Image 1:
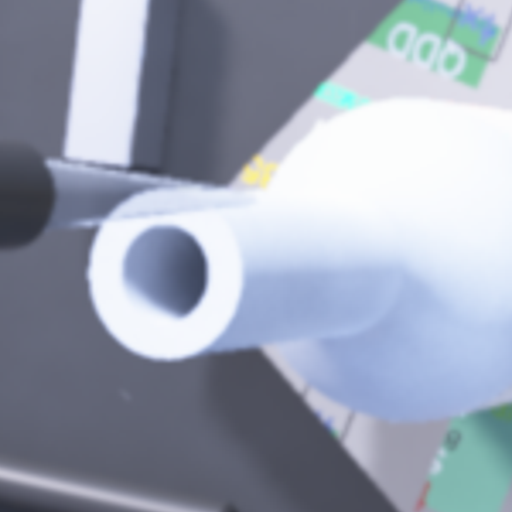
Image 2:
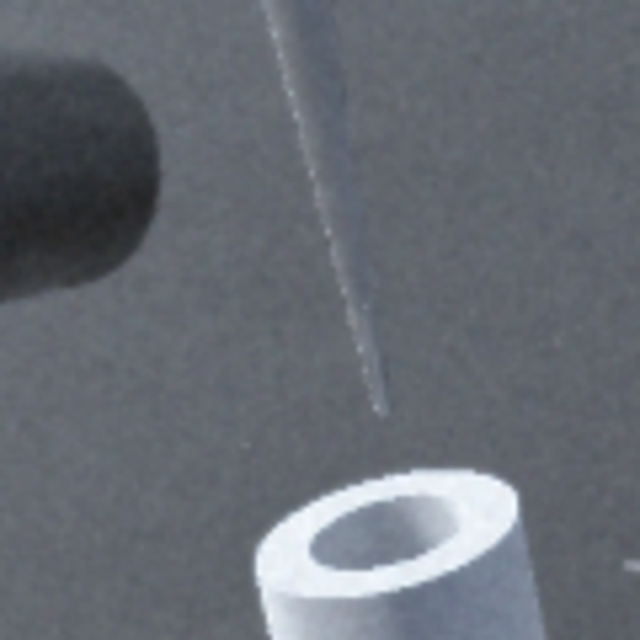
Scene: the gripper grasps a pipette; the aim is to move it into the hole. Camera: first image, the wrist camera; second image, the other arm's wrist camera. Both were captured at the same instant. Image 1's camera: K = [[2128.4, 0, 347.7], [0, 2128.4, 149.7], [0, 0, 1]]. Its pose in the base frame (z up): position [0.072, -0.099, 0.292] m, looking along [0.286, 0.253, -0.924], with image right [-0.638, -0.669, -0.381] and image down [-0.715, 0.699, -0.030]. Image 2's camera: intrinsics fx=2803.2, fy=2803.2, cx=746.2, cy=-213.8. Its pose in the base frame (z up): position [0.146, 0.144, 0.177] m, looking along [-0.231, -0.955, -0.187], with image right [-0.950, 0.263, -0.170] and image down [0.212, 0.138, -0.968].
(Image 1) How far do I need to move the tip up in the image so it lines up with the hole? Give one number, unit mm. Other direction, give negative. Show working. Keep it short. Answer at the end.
Tip at (252, 199), hole at (164, 273)
Gap along the axis ≈ 2.6 mm
Pushed straight in, it lands at (263, 199)
Its miss has a component of 71.9 px up in the image
Scale that way ≈ 10.11 px/mm
Offset = 71.9 / 10.11 = 7.1 mm
Answer: -7.1

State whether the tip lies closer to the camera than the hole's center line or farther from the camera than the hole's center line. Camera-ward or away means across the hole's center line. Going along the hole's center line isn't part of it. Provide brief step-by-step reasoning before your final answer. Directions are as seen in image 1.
Image 1: tip at (252, 199), hole at (164, 273)
Image 2: tip at (384, 413), hole at (387, 531)
Let g be the gap along the axis, d the offset away from image 1's camera, and s the offset downward in image 1
s ≈ -7.1 mm
In image 1 it looks -8.8 mm out along the axis: 0.46 g + 0.89 d + 0.03 s = -8.8
In image 2 it looks 7.6 mm out along the axis: 0.91 g - 0.31 d - 0.26 s = 7.6
Solving: g = 2.6 mm, d = -11.0 mm
Answer: Closer
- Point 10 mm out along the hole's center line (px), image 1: (116, 275)
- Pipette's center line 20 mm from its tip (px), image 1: (157, 197)
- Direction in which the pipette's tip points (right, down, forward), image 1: [0.38, 0.03, 0.92]
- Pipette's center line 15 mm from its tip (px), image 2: (341, 205)
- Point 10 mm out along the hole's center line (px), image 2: (356, 385)
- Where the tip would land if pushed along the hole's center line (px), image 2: (392, 448)
